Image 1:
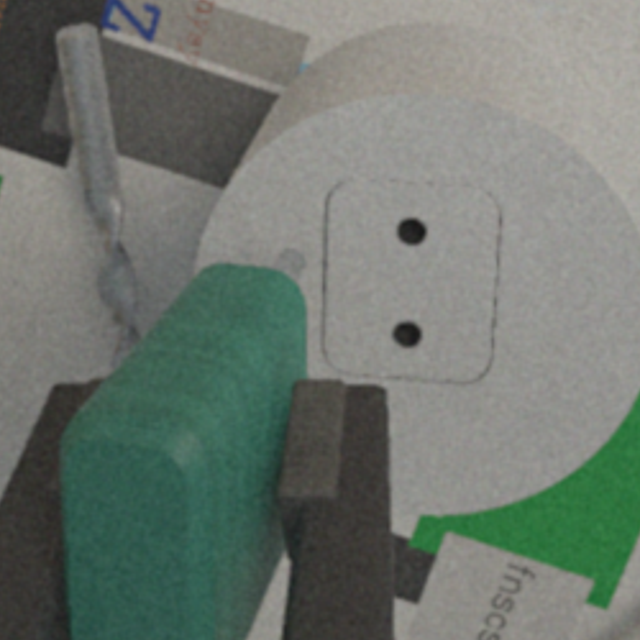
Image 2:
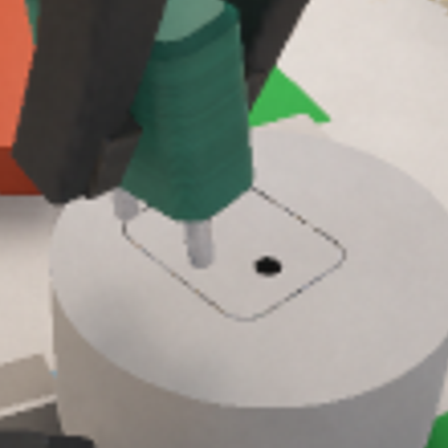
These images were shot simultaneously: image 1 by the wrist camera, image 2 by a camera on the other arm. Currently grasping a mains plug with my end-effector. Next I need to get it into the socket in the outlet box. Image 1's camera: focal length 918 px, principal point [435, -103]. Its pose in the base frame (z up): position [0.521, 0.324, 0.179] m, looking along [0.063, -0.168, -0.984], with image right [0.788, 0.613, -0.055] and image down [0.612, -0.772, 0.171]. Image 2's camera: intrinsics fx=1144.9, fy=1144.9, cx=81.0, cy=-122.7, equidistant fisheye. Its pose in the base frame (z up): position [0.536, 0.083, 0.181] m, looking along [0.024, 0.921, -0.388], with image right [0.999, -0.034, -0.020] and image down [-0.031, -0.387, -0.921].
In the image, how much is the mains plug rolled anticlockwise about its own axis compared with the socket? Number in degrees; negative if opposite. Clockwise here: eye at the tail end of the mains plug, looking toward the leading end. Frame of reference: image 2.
3
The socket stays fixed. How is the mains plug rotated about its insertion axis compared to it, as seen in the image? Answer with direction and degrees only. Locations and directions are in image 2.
counterclockwise 3 degrees
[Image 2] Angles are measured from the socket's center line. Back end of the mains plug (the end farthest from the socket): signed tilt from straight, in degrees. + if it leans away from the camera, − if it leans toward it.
-3°
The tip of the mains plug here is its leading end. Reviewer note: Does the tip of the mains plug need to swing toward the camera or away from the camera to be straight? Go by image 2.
The tip needs to swing 3° toward the camera.
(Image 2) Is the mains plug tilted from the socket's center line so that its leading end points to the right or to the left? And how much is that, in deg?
8° right
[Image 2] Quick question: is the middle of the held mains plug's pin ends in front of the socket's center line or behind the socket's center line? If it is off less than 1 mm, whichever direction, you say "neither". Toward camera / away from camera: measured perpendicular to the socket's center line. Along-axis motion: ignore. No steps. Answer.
in front
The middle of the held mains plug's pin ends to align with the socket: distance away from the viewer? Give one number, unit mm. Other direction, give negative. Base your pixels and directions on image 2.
12
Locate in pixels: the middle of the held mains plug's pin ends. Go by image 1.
[294, 316]
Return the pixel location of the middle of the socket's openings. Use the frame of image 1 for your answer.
[409, 283]
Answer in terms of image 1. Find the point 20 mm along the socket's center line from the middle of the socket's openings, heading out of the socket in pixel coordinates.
[398, 363]
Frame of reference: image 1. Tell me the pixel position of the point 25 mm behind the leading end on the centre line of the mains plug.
[230, 423]
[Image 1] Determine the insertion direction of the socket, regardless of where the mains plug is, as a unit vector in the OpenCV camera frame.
[0.05, -0.17, 0.98]
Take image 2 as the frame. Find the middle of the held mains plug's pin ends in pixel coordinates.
[163, 237]
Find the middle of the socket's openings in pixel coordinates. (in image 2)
[232, 241]
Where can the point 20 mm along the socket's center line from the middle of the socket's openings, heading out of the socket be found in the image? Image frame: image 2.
[238, 157]
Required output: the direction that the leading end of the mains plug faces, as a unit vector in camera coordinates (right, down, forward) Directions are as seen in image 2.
[0.16, 0.89, 0.42]
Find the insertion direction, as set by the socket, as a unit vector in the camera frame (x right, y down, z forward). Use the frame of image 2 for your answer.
[0.02, 0.92, 0.39]
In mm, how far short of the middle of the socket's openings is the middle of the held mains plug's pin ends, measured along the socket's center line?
11 mm
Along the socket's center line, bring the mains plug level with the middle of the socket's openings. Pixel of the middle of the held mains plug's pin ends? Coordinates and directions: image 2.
[162, 282]
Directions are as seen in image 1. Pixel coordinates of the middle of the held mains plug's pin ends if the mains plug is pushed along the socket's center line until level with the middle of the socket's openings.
[307, 277]
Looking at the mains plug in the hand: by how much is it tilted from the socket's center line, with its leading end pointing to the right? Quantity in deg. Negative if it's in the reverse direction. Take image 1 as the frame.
8
